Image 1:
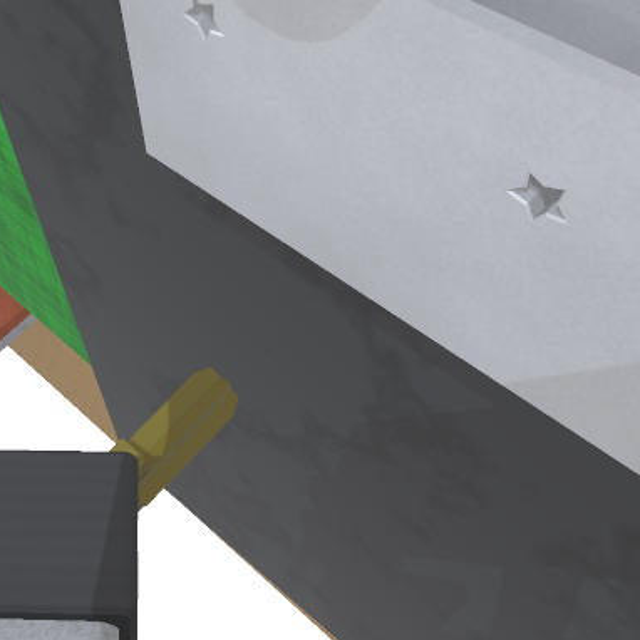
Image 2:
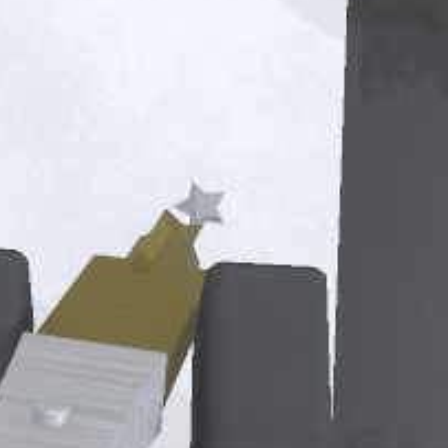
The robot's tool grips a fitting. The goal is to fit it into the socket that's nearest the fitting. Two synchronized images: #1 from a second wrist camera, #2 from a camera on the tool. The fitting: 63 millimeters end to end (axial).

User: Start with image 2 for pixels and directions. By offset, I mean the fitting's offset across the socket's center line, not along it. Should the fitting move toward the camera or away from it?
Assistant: away

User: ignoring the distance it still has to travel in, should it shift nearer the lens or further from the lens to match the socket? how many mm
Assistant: further from the lens, 10.7 mm

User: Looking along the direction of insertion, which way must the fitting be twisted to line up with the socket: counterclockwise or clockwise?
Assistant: counterclockwise

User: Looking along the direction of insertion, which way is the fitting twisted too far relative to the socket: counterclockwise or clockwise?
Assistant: clockwise

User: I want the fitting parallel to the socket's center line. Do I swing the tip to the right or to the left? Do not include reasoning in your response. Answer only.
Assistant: left
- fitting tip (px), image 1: x=222, y=381
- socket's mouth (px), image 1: x=538, y=200
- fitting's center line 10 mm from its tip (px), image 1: x=160, y=445
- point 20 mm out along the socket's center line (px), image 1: x=429, y=310
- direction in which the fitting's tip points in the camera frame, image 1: [0.70, -0.70, 0.14]
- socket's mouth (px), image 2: x=200, y=208
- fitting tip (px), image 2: x=177, y=235
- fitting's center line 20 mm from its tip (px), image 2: x=133, y=310
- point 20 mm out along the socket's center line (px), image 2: x=187, y=259
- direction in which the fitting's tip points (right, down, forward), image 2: [0.20, -0.25, 0.95]
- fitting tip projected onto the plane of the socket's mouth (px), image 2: x=207, y=131
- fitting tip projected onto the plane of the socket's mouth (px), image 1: x=460, y=152

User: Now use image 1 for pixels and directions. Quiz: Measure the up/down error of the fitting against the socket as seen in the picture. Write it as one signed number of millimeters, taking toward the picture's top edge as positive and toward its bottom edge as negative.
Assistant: +10.5 mm

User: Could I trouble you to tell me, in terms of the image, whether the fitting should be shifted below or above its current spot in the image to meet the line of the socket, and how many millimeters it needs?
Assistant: Below, 10.5 mm
